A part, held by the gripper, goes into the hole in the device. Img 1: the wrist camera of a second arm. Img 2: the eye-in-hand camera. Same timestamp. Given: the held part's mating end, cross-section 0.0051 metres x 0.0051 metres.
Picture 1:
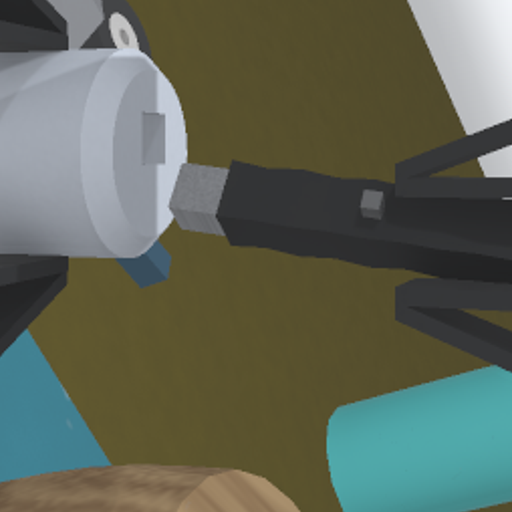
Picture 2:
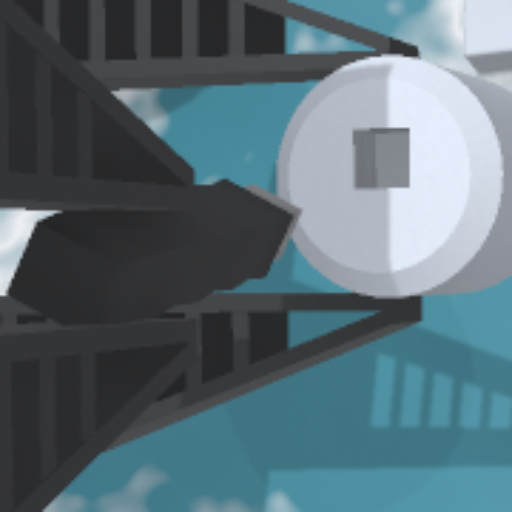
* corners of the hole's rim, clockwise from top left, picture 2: (353, 129), (409, 127), (410, 187), (353, 189)
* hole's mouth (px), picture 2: (381, 158)
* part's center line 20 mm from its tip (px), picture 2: (174, 247)
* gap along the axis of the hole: 7 mm
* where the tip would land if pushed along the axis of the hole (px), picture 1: (118, 195)
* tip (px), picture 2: (268, 221)
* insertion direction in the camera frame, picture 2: [0.25, 0.00, 0.97]
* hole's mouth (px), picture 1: (153, 138)
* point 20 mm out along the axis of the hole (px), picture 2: (288, 144)

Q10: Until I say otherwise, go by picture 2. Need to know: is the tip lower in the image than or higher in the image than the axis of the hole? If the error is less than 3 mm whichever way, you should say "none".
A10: lower

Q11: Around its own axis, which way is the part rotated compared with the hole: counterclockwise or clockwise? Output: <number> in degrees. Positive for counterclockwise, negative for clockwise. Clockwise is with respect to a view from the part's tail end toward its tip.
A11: -29

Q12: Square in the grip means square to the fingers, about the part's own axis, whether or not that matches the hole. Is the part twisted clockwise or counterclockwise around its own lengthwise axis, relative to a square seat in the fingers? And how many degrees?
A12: 29° clockwise
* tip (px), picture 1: (180, 195)

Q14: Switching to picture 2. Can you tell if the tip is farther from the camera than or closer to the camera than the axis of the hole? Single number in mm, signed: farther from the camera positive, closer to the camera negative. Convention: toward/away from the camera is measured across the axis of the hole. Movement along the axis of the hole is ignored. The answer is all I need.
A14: 8
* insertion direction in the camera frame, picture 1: [-0.95, 0.00, 0.31]

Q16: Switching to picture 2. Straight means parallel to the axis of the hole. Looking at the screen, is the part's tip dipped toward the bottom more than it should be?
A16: No

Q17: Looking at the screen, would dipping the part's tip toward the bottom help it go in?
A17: Yes
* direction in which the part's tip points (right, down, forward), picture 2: [0.17, -0.12, 0.98]
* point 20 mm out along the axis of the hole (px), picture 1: (326, 138)
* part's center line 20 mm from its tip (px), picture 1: (371, 223)
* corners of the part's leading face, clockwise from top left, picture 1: (181, 162), (193, 185), (180, 228), (167, 207)

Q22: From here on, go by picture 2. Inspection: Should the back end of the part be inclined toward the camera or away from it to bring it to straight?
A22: The back end should be inclined 5° away from the camera.

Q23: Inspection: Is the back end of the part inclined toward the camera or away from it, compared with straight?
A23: The back end is inclined 5° toward the camera.
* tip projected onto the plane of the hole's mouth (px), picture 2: (301, 223)
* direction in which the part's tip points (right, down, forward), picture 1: [-0.96, -0.13, 0.23]
